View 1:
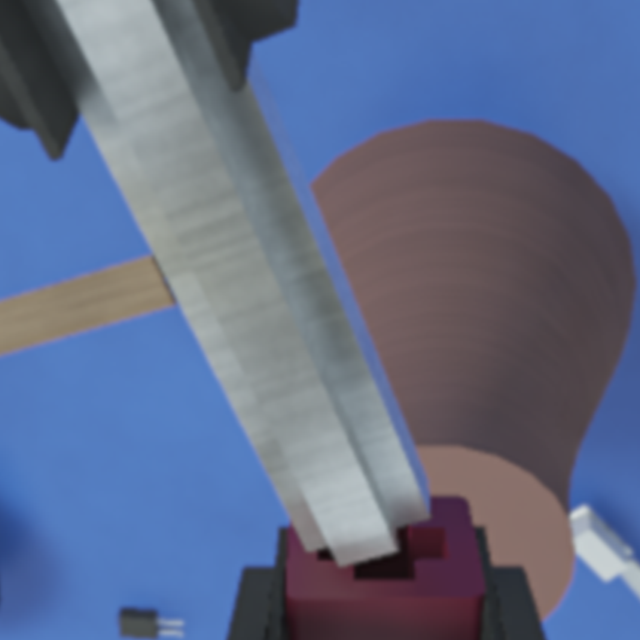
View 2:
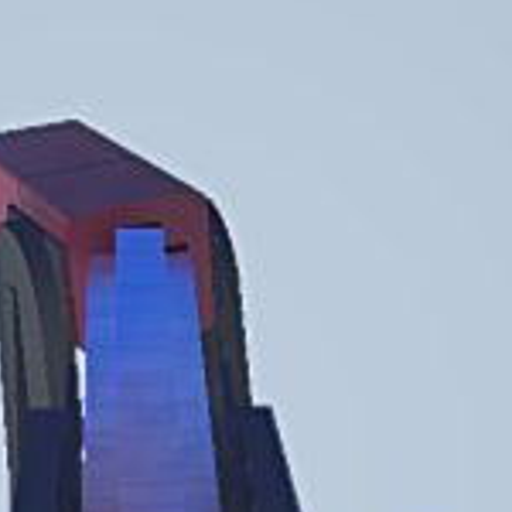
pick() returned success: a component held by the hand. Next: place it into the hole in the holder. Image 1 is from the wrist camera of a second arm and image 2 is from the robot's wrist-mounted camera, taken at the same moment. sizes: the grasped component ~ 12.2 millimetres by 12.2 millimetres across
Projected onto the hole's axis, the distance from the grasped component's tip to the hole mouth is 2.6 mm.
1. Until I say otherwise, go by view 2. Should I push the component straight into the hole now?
Not yet. Swing the component's tail end 19 deg right and 9 deg up in the image, pivoting on its leading end. Roll it 3 deg counterclockwise, as seen from its tail end. Move the component 1 mm right and 1 mm down in the image. Then guide it straight in.
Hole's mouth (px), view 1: [382, 543]
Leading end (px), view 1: [368, 516]
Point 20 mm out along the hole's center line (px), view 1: [384, 347]
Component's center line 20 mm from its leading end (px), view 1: [288, 343]
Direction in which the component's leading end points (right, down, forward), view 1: [0.35, 0.68, 0.64]
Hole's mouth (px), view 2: [142, 273]
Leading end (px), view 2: [139, 275]
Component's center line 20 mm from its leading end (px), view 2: [143, 357]
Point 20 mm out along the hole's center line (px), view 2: [206, 324]
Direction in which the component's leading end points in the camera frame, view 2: [0.00, -0.57, 0.82]
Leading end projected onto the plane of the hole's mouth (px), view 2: [131, 269]
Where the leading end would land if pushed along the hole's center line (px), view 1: [368, 539]
